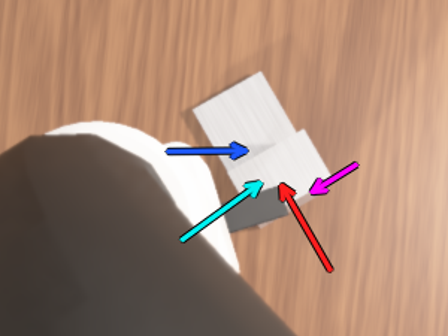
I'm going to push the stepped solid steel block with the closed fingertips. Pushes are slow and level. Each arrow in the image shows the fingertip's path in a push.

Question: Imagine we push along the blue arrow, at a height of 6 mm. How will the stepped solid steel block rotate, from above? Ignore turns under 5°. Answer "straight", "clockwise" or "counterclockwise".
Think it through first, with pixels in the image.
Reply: The push goes from [168, 151] to [244, 150].
In the image, it goes mostly right.
The center of mass is at [272, 168]. Projected to the push's height, it's at [273, 172].
The push's line passes above the center of mass.
Pushing right, above the center of mass, turns it clockwise.
Answer: clockwise
